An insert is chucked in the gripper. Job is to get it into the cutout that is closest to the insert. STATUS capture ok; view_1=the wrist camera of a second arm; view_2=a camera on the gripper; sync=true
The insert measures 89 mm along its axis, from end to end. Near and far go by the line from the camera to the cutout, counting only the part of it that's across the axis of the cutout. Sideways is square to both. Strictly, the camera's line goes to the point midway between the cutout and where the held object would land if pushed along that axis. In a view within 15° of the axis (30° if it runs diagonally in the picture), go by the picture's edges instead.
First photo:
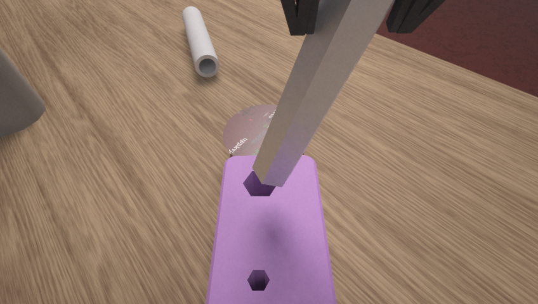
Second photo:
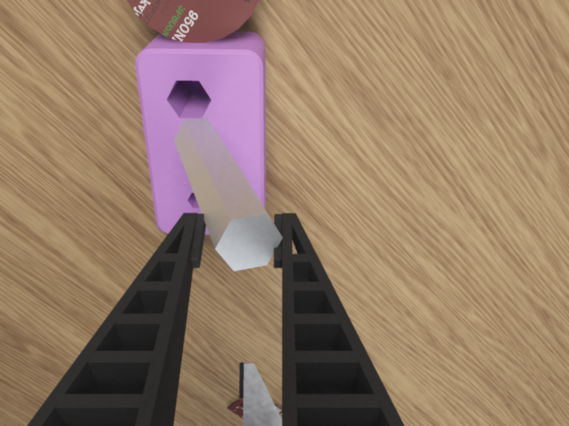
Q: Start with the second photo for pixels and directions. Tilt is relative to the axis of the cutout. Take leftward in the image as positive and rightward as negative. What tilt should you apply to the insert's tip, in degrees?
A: -15°
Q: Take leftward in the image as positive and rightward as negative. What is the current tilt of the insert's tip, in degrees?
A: 15°
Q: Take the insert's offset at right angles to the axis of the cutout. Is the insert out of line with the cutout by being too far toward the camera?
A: No
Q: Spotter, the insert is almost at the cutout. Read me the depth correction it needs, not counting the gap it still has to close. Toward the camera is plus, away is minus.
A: +5.3 mm
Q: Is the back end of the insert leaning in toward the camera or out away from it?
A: toward
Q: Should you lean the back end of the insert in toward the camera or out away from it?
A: away
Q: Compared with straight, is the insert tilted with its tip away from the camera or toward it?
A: It's tilted with its tip away from the camera.
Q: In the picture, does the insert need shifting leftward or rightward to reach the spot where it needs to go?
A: It needs shifting leftward.
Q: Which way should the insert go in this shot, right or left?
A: It should go left.
